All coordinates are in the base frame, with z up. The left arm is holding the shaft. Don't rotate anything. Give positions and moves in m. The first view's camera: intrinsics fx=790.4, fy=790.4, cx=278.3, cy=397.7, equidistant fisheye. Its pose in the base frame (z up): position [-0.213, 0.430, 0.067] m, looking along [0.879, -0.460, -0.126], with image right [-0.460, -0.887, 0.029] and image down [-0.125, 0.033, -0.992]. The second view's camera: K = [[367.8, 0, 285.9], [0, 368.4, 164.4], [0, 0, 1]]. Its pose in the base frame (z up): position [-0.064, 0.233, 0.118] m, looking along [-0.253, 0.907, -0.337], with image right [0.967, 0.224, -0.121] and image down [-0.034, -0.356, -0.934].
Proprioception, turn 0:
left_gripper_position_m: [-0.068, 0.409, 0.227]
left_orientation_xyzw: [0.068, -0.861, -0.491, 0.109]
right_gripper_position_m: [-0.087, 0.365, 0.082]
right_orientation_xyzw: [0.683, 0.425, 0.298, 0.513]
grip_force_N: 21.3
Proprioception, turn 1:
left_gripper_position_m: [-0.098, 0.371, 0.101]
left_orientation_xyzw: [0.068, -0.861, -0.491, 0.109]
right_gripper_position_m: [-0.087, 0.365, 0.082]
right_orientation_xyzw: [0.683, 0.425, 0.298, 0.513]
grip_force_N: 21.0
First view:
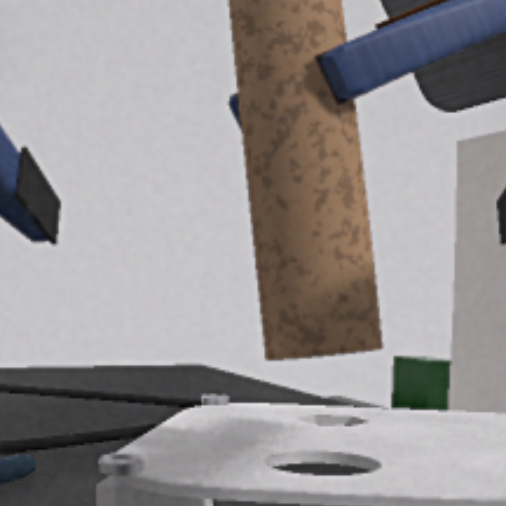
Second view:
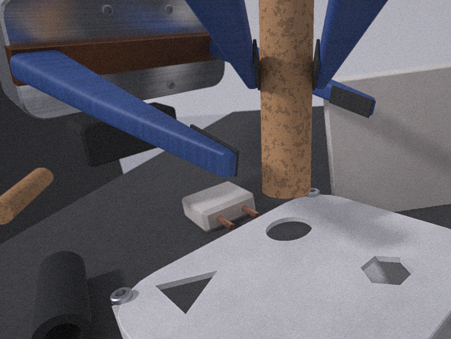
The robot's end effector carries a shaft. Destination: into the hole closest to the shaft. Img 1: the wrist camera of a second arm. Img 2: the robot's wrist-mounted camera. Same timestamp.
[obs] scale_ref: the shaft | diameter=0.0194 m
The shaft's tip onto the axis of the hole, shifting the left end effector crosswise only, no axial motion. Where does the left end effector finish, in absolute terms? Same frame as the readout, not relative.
[-0.099, 0.371, 0.101]
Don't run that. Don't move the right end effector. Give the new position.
[-0.087, 0.365, 0.082]
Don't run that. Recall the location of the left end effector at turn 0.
[-0.068, 0.409, 0.227]
